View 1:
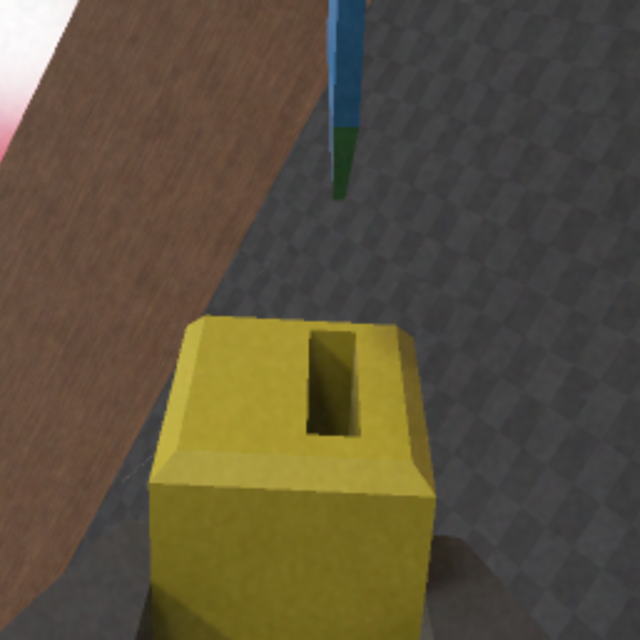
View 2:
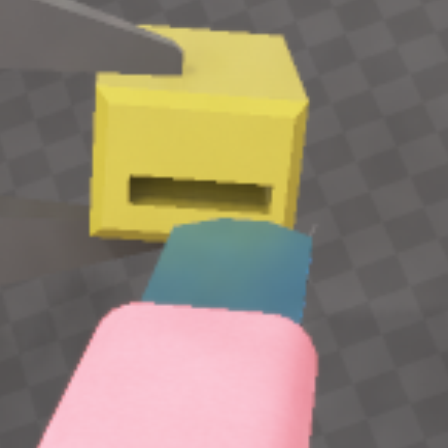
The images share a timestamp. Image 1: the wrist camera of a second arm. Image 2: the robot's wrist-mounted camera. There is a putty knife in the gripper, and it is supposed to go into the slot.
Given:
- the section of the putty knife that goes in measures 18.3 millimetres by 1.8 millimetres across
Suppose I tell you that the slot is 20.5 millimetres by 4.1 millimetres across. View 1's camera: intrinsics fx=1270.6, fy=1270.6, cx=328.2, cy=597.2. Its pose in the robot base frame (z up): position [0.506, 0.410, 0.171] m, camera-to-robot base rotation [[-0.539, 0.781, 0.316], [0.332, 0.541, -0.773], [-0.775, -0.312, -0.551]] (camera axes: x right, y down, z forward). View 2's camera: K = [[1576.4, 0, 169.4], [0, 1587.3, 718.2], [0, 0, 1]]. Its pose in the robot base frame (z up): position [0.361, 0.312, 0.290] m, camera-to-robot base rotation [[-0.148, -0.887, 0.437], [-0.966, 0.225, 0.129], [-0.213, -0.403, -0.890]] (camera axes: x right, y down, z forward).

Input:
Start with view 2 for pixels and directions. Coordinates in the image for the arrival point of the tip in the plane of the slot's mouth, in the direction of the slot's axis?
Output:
(241, 194)
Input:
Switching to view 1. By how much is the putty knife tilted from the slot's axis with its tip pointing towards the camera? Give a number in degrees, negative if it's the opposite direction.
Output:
-8
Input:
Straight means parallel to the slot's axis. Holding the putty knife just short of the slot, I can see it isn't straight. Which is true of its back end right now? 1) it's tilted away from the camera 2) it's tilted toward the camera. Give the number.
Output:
2
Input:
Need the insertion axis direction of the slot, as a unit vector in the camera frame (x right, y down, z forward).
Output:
[-0.06, 0.83, 0.56]
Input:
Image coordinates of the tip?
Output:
(337, 183)
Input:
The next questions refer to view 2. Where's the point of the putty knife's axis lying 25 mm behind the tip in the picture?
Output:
(231, 275)
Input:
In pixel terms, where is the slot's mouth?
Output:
(200, 194)
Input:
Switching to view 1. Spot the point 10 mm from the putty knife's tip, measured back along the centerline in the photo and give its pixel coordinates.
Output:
(343, 52)
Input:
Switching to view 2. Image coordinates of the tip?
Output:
(246, 223)
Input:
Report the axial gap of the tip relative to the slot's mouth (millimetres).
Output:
14
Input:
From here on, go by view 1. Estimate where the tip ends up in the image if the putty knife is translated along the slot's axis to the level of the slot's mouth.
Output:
(327, 350)
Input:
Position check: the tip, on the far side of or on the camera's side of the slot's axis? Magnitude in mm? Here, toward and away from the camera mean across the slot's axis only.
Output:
6 mm to the far side
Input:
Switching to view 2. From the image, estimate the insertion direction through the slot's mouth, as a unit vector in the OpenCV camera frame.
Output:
[-0.02, -0.55, 0.84]
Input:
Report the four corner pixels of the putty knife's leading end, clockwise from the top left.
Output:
(223, 217), (270, 221), (270, 228), (223, 224)
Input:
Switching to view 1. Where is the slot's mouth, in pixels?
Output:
(333, 379)
